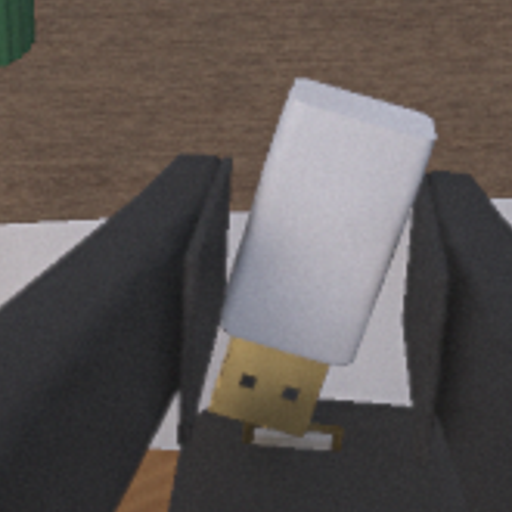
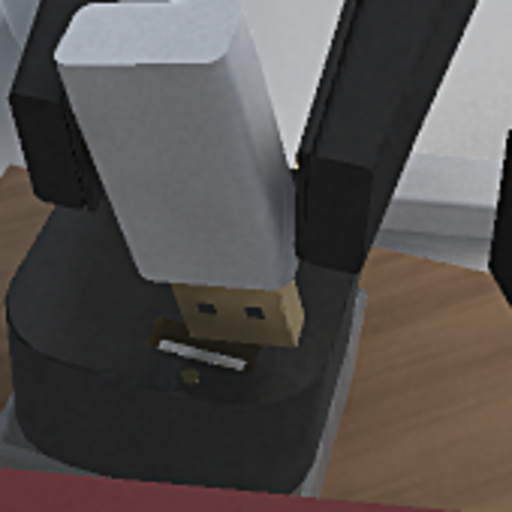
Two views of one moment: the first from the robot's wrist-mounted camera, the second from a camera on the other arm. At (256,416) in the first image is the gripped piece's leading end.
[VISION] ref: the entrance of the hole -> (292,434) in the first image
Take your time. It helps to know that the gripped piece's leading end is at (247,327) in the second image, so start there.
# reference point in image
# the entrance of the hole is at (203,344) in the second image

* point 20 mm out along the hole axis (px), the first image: (301,303)
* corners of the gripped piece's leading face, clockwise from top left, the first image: (211,393), (304,419), (303,439), (208,412)
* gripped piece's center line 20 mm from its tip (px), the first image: (305,276)
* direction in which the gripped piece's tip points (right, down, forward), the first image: [-0.27, 0.87, 0.41]
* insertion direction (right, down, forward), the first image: [-0.02, 0.85, 0.53]
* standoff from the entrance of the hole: 3.3 mm
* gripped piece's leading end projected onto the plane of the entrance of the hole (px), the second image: (245,347)
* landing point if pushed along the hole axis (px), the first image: (255,436)
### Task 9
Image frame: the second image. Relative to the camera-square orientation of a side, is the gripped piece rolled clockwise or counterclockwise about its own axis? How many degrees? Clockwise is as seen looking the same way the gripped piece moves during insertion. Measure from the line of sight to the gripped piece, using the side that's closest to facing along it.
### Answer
29° clockwise
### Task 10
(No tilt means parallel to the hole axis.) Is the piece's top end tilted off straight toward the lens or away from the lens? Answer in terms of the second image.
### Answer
Toward the lens, 5 degrees.
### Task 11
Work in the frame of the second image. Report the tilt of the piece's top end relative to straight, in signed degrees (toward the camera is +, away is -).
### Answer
+5°
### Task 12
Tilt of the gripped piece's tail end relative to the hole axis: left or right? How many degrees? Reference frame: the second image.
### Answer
15° left
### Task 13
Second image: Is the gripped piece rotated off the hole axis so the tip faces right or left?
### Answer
right
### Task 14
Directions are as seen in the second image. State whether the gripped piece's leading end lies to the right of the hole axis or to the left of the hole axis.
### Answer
right
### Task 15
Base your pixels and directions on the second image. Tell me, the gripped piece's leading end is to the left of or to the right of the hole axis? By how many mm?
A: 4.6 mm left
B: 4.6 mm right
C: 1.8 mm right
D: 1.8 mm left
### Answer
B
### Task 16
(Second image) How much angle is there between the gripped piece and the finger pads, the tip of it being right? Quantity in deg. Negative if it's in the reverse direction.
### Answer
14
